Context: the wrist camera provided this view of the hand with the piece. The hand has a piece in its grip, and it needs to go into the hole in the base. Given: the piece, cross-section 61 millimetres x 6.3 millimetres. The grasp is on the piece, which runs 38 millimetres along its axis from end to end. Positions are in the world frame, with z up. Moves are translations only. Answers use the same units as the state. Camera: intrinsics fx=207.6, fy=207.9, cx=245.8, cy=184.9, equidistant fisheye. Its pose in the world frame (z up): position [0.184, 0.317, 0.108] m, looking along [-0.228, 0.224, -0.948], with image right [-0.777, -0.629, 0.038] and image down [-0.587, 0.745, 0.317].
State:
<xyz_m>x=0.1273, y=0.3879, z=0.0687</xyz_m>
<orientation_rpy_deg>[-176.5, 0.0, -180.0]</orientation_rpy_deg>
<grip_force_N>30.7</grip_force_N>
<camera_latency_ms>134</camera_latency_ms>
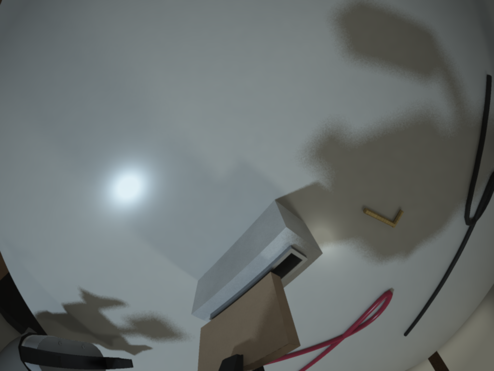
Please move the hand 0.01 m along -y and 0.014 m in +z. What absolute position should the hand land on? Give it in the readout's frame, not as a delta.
x=0.1273, y=0.3779, z=0.0827
